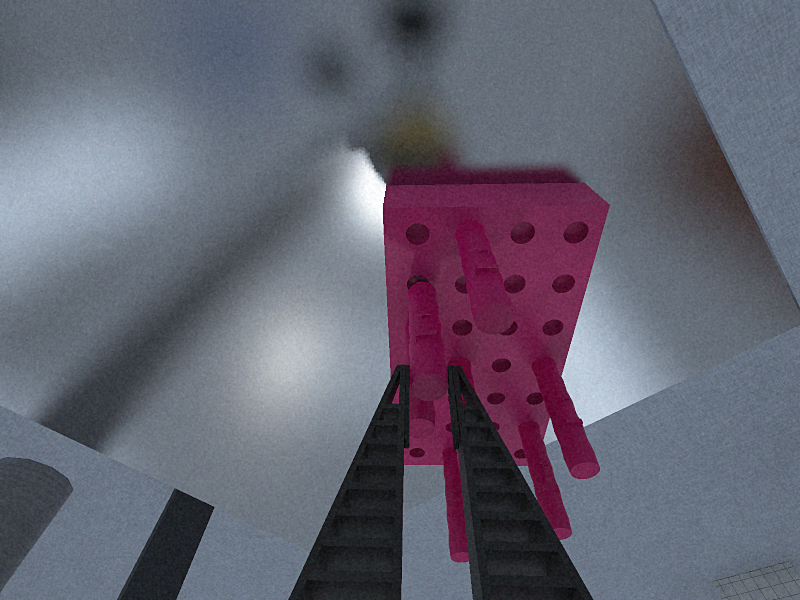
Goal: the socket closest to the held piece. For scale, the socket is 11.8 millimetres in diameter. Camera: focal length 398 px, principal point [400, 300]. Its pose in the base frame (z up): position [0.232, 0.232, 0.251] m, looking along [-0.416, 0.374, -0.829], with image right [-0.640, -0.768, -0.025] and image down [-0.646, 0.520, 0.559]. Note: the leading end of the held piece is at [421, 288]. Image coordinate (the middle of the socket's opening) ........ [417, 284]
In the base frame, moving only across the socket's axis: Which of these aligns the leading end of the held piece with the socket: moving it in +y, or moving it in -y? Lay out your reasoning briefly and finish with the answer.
Move right ≈ -2.0 mm, along [-0.60, -0.80, 0.00]
Move away from the camera ≈ -0.3 mm, along [-0.80, 0.60, 0.00]
y: -2.0 × -0.8 + -0.3 × 0.6 = 1.4 mm
So: +y

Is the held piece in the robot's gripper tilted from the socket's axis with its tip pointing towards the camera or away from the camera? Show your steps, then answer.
Tip at [421, 288]
50 mm back along its center line: [426, 343]
If it were straight, that would be at [423, 350]
The difference has a component of 7.3 px towards the camera
At about 1.79 px/mm, that's 7.3 / 1.79 = 4.1 mm
Its back end leans asin(4.1 / 50) = 5° that way, so its tip points away from the camera
So: away

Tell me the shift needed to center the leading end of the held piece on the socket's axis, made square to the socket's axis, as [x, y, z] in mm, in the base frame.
[1.4, 1.5, 0.0]

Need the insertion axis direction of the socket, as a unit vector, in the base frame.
[0.00, 0.00, -1.00]

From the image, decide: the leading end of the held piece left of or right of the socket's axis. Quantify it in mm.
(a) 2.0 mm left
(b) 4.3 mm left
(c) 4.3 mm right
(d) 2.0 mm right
d
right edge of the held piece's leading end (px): [431, 287]
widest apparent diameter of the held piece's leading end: 19 px
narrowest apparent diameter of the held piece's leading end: 17 px
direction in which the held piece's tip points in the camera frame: [0.01, -0.49, 0.87]
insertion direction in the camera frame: [0.03, -0.56, 0.83]
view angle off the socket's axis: 32°
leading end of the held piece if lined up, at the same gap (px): [417, 288]
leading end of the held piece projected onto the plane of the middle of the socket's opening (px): [421, 284]
